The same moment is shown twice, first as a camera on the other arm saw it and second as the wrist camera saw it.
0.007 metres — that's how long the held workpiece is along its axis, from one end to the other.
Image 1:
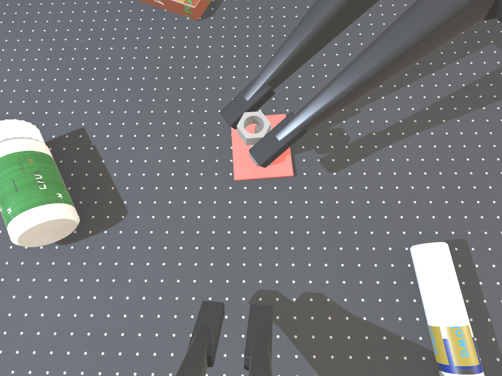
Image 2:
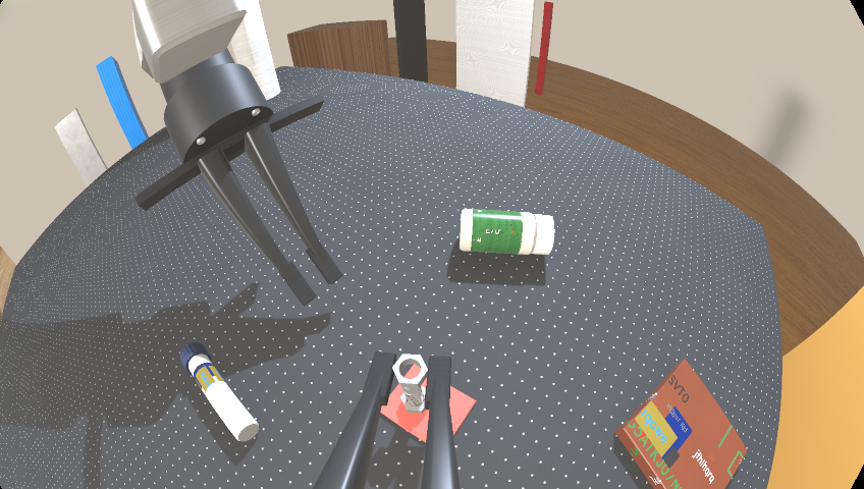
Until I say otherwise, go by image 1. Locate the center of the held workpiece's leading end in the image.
(253, 132)
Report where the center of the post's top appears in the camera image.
(263, 128)
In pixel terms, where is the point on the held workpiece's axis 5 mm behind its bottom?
(253, 126)
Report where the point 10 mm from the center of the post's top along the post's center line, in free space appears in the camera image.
(263, 116)
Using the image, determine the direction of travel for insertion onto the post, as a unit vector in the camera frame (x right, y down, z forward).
[0.03, 0.32, 0.95]
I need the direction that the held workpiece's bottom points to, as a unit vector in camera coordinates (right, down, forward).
[0.02, 0.31, 0.95]
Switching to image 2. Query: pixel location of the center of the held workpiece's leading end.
(411, 373)
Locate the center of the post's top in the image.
(411, 386)
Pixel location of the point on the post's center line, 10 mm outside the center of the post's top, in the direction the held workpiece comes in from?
(409, 380)
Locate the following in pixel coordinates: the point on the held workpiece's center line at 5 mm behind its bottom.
(410, 370)
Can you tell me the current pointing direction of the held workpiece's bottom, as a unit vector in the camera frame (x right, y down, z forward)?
[0.06, 0.66, 0.75]
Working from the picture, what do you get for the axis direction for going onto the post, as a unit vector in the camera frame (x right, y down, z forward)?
[0.04, 0.67, 0.75]
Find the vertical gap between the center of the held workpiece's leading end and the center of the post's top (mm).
2.1 mm
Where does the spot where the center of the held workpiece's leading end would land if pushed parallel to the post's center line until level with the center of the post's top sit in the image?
(412, 375)
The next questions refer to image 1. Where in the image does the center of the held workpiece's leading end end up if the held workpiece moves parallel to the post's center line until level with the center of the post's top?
(254, 134)
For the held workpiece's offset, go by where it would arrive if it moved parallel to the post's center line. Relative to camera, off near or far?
Near
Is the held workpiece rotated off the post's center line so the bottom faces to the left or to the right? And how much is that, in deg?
left, 1 degree
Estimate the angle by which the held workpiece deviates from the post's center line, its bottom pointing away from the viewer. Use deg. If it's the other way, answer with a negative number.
1
